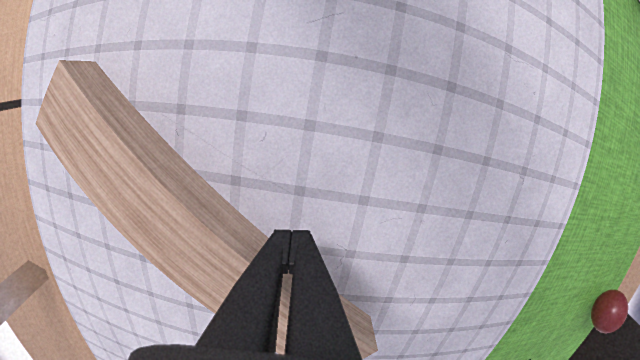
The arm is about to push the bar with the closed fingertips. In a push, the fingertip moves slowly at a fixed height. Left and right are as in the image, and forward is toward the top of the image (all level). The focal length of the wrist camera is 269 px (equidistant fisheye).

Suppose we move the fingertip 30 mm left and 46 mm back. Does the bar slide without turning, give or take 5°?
No

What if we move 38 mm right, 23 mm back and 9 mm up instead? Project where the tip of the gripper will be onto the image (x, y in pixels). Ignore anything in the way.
[369, 282]
